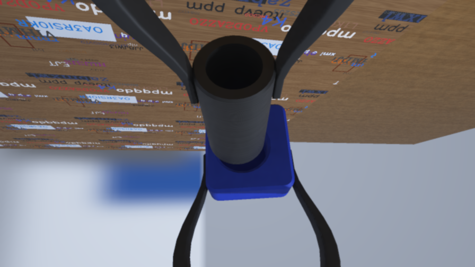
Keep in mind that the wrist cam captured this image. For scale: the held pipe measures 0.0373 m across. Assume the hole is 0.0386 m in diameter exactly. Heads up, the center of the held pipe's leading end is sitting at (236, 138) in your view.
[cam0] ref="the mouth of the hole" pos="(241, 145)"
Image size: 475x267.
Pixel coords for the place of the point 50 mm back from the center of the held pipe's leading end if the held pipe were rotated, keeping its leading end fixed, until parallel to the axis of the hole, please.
(234, 100)
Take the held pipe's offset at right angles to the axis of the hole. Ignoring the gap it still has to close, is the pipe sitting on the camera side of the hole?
Yes
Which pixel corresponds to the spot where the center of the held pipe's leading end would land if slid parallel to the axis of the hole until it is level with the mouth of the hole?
(237, 148)
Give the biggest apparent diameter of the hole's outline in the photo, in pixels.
52 px
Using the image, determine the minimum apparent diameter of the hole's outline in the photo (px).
48 px
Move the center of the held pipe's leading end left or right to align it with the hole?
right
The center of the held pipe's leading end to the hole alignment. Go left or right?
right
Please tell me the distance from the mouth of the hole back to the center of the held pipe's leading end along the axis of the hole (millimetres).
19 mm
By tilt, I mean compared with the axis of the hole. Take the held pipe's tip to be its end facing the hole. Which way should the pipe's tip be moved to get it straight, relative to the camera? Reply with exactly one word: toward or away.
away
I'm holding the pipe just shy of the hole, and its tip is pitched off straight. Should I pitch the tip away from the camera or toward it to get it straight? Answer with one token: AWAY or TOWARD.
AWAY
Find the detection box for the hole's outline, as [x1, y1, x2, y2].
[215, 121, 268, 170]
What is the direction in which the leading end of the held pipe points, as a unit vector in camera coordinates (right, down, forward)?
[0.01, 0.43, 0.90]
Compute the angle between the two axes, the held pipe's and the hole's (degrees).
2 deg
